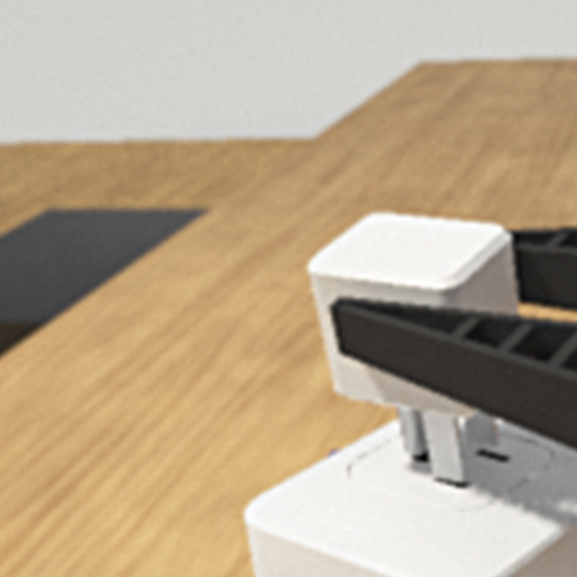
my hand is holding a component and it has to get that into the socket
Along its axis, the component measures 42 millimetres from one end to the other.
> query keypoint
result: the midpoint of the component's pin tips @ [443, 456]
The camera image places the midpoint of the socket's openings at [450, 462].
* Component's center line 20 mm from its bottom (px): [428, 362]
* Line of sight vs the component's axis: 57°
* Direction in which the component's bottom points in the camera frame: [0.12, 0.80, 0.59]
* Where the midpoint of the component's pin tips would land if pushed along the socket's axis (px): [444, 461]
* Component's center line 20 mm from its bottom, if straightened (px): [436, 355]

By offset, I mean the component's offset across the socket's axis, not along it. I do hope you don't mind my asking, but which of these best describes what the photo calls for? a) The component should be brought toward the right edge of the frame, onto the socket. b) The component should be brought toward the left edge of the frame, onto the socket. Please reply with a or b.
a

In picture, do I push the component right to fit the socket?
Yes

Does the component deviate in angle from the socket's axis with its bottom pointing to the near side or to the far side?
Far side
